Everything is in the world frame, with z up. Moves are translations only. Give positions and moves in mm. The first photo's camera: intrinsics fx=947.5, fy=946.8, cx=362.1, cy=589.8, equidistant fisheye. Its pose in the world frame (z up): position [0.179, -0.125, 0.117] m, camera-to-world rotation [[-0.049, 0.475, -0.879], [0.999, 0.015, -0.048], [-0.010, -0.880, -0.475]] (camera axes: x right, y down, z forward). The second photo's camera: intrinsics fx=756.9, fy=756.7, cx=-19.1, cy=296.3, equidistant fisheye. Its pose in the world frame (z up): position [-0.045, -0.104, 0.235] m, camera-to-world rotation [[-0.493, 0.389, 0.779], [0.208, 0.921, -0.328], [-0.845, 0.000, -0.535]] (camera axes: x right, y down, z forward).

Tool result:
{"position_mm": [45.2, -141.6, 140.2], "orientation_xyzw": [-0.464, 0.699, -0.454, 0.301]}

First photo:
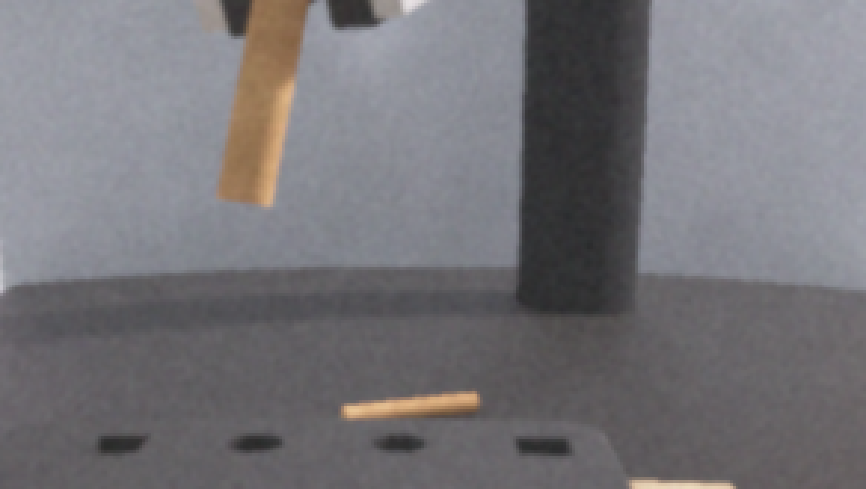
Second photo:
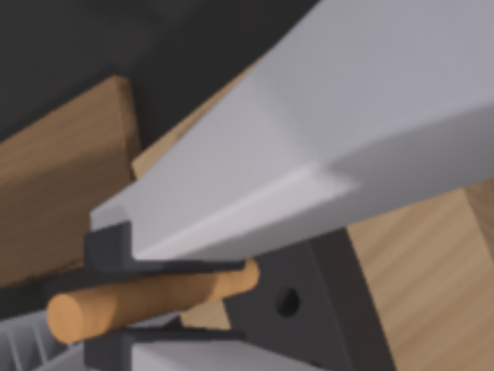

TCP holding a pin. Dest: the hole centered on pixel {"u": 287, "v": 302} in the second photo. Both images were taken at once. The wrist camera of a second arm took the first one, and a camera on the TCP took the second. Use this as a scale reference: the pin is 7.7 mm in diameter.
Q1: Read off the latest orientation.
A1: [-0.464, 0.699, -0.454, 0.301]
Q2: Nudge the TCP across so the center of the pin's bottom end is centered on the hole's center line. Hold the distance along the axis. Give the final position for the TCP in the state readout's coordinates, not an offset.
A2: [57.2, -139.6, 140.2]
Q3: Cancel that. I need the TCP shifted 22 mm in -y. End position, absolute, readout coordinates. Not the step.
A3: [45.2, -163.6, 140.2]
